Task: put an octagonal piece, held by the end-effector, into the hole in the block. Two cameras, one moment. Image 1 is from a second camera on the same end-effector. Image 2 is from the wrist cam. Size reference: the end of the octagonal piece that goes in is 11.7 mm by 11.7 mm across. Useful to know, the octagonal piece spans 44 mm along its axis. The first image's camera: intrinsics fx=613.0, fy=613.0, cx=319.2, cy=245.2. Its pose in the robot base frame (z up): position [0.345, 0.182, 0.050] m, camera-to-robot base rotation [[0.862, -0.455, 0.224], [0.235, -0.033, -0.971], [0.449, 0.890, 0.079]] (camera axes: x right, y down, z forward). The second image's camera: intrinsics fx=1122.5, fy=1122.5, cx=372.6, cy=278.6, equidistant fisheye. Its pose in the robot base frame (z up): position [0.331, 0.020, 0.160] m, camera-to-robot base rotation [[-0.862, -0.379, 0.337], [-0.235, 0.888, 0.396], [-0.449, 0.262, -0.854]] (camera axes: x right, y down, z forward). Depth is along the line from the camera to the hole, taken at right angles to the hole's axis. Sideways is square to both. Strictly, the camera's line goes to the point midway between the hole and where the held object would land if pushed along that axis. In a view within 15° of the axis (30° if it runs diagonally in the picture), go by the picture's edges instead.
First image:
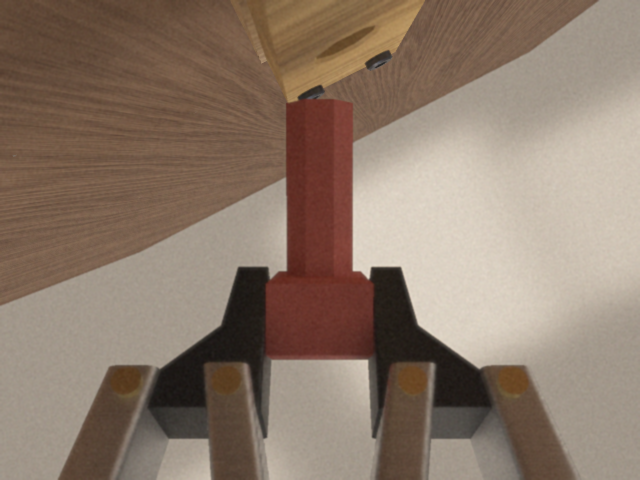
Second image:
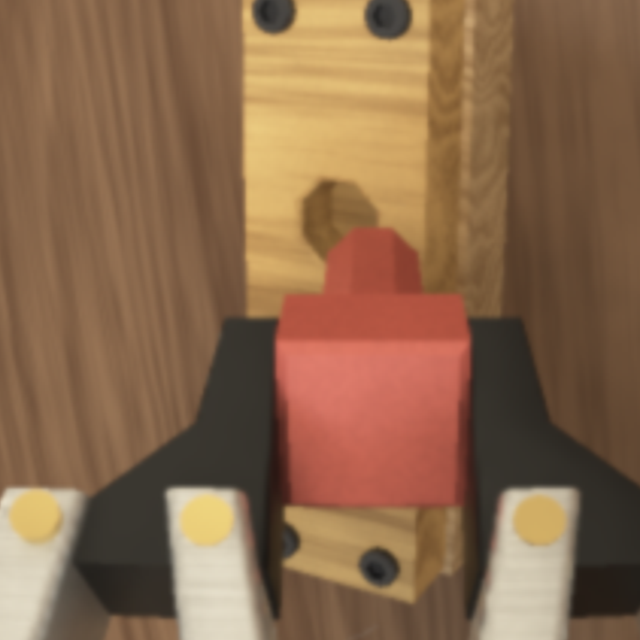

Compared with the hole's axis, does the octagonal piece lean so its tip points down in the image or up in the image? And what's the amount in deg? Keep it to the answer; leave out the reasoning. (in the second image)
16° up
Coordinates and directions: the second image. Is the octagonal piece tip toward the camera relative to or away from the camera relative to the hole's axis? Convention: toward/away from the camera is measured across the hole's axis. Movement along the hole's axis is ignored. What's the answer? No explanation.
Toward
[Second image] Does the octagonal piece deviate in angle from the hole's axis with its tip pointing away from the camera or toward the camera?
Away
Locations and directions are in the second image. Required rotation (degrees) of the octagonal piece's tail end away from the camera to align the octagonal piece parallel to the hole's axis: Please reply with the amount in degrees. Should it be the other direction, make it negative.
22
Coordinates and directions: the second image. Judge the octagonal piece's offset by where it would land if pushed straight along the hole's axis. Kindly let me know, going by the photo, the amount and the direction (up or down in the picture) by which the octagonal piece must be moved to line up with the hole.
Up, 7.7 mm
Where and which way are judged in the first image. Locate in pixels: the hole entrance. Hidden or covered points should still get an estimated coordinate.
(347, 44)
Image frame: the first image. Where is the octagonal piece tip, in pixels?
(319, 105)
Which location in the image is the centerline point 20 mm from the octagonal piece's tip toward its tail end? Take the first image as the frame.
(319, 217)
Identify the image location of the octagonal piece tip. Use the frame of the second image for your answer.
(373, 270)
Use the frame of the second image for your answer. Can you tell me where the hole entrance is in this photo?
(336, 224)
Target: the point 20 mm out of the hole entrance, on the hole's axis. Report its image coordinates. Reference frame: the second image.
(259, 260)
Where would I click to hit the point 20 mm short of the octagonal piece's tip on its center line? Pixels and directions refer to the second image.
(373, 331)
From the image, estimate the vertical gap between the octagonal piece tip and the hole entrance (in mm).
7.9
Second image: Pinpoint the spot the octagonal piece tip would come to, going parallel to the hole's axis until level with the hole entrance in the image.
(399, 256)
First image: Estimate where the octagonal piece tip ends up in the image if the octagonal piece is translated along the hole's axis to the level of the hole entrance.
(299, 65)
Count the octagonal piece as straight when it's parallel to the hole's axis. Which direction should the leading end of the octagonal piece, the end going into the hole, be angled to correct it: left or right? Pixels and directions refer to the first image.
left
